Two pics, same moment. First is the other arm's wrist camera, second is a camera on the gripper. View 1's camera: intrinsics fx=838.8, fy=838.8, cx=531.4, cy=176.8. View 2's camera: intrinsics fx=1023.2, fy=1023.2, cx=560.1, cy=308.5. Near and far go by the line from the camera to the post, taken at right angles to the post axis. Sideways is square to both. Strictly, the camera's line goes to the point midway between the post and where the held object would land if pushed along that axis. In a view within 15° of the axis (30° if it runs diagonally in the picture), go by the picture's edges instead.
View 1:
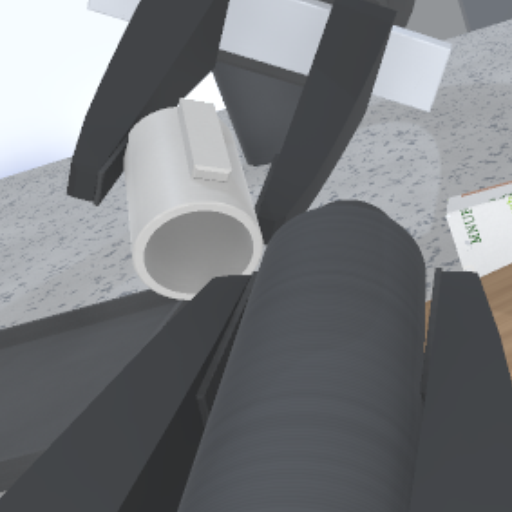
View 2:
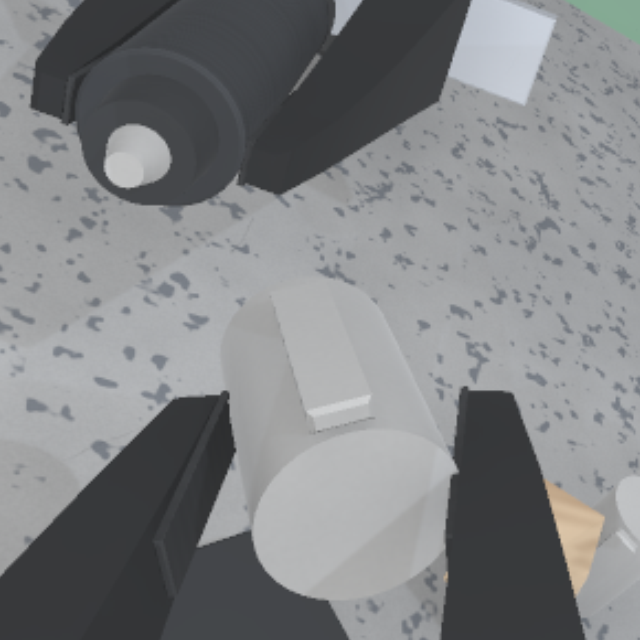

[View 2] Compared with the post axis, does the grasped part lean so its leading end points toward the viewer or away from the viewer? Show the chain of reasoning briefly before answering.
Leading end at (306, 350)
30 mm back along its center line: (360, 512)
If it were straight, that would be at (243, 528)
The difference has a component of 52.0 px toward the viewer
At about 8.85 px/mm, that's 52.0 / 8.85 = 5.9 mm
Its tail end leans asin(5.9 / 30) = 11° that way, so its leading end points away from the viewer
Answer: away
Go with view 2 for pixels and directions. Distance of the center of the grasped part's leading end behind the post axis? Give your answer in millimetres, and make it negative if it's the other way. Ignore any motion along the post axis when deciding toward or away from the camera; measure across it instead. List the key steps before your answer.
View 2: leading end at (306, 350), post at (124, 170)
View 1: leading end at (200, 253), post at (353, 222)
Let g be the gap along the axis, d the offset away from view 2's camera, and s the offset to the right in view 2
s ≈ 27.1 mm
In view 2 it looks 2.9 mm out along the axis: 0.5 g + 0.85 d - 0.18 s = 2.9
In view 1 it looks -8.4 mm out along the axis: 0.52 g - 0.76 d - 0.4 s = -8.4
Solving: g = 9.7 mm, d = 3.4 mm
Answer: 3.4
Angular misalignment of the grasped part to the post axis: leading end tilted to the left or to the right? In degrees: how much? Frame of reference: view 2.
left, 16 degrees
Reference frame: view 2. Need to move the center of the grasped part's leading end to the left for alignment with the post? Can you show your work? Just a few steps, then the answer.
Leading end at (306, 350), post at (124, 170)
Gap along the axis ≈ 9.9 mm
Pushed straight on, it lands at (322, 307)
Its miss has a component of 240.3 px to the right
Scale that way ≈ 8.86 px/mm
Offset = 240.3 / 8.86 = 27.1 mm
Answer: yes
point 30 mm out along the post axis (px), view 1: (369, 134)
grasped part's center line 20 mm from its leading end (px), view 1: (187, 184)
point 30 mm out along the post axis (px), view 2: (6, 297)
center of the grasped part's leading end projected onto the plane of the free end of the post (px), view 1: (183, 290)
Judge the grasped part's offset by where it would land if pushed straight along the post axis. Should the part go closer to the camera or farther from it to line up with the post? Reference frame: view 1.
Closer
